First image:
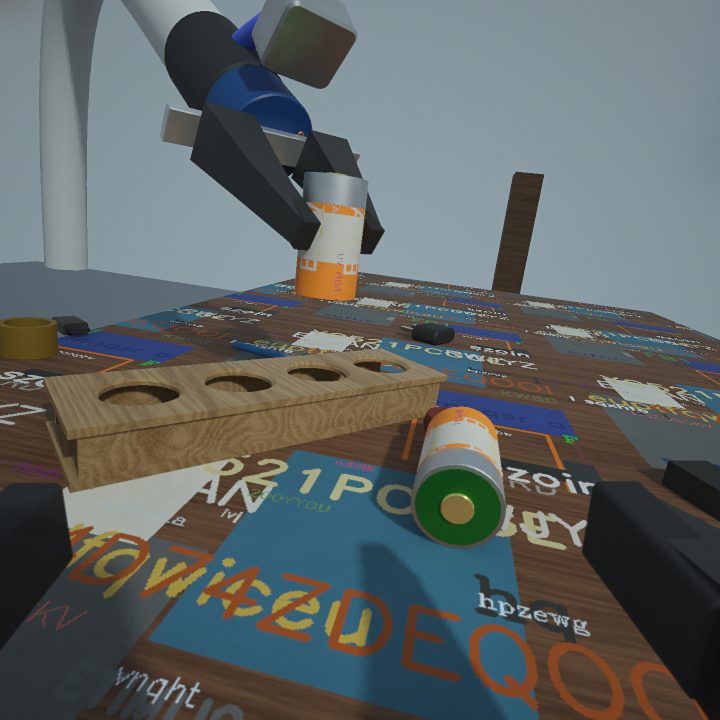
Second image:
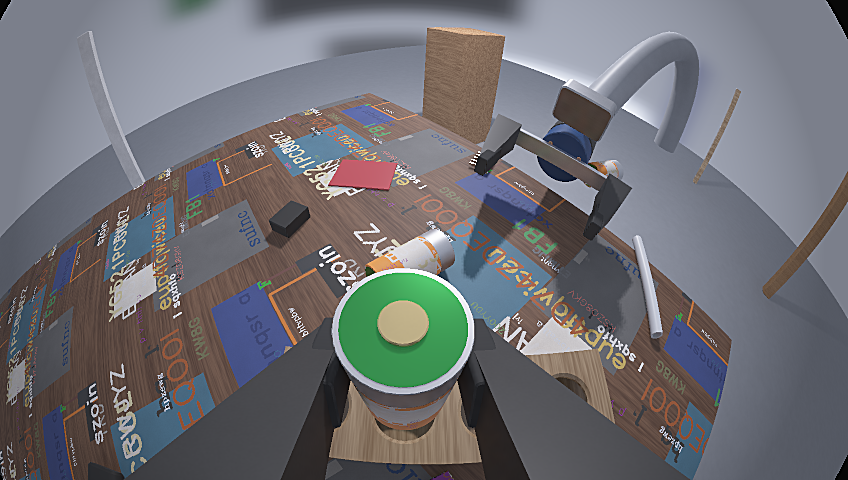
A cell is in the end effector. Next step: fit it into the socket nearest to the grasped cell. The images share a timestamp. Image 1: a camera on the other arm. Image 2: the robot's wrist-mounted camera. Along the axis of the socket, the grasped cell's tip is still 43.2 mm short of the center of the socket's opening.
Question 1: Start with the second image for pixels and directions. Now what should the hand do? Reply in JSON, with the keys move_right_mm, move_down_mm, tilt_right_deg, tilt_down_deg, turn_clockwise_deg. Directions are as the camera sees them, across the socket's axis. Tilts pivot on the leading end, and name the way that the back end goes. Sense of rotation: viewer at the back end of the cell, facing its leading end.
{"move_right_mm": 0.0, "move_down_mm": 0.2, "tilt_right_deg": 0, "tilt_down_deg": 0, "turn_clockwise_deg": 0}
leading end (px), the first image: (324, 295)
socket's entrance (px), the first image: (316, 370)
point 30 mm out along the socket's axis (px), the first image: (322, 318)
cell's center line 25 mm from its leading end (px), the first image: (329, 248)
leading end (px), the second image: (404, 391)
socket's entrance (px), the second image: (404, 410)
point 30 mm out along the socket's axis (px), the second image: (404, 398)
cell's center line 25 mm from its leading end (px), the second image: (404, 373)
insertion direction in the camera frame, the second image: [-0.04, 0.67, 0.74]
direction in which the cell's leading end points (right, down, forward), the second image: [-0.04, 0.67, 0.74]
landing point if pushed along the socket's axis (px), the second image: (404, 410)
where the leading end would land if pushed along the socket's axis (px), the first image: (317, 370)
